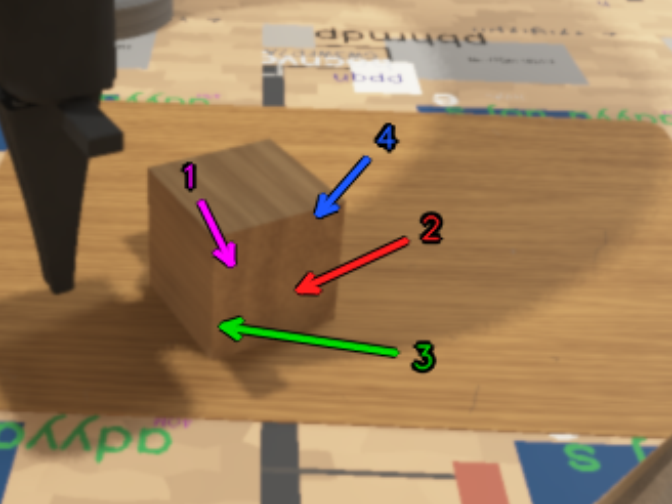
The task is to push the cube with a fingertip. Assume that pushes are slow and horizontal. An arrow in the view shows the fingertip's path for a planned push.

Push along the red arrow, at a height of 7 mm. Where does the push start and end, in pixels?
From (405, 241) to (299, 290)

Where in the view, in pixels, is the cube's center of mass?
(242, 244)

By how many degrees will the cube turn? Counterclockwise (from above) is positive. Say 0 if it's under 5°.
-11
